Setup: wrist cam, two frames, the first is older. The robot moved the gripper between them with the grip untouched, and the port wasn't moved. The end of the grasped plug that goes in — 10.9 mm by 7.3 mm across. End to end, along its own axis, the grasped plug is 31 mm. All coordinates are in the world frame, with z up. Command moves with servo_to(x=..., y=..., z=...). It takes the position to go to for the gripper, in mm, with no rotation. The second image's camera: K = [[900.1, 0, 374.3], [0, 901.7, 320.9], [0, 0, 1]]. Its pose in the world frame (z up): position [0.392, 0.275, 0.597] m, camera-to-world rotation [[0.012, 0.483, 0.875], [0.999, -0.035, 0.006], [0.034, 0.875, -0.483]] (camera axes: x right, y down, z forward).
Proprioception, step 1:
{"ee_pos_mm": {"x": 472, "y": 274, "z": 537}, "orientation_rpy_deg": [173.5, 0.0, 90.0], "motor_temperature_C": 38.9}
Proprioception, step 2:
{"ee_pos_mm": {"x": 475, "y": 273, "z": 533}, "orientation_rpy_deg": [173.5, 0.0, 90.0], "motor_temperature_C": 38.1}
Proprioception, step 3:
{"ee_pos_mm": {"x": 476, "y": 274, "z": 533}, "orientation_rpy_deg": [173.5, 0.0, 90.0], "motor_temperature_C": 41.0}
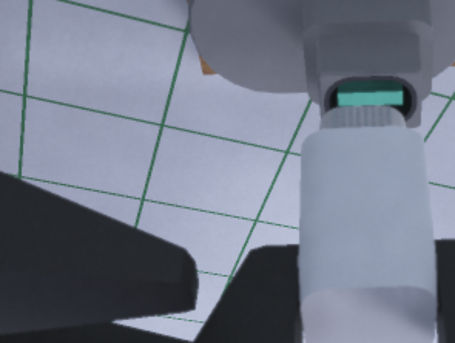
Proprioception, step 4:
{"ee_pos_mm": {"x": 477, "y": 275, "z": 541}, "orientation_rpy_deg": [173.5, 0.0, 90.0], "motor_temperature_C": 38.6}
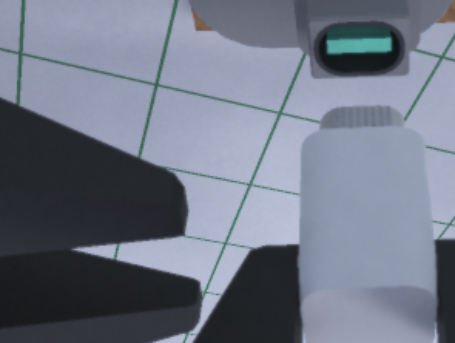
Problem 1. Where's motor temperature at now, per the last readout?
38.6 C
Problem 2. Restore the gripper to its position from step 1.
servo_to(x=472, y=274, z=537)
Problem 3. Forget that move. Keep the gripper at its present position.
servo_to(x=477, y=275, z=541)
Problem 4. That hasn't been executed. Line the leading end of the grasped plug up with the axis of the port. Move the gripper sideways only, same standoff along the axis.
servo_to(x=477, y=275, z=541)
